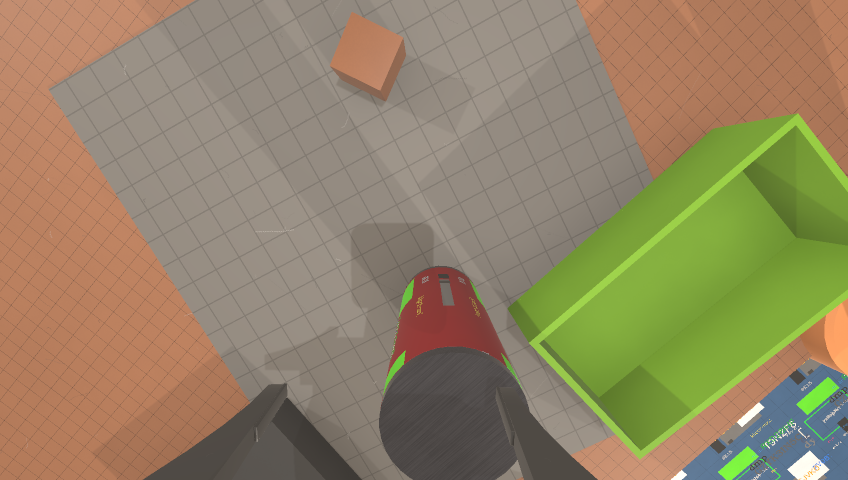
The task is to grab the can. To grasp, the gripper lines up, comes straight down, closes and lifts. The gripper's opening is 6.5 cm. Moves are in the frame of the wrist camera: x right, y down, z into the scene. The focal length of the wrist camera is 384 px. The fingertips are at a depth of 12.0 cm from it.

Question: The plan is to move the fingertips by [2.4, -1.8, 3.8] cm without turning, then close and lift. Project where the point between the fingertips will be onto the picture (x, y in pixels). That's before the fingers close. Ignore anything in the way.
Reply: [456, 310]

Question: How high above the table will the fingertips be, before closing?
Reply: 10.5 cm

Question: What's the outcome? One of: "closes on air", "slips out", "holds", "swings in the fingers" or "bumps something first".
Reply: closes on air
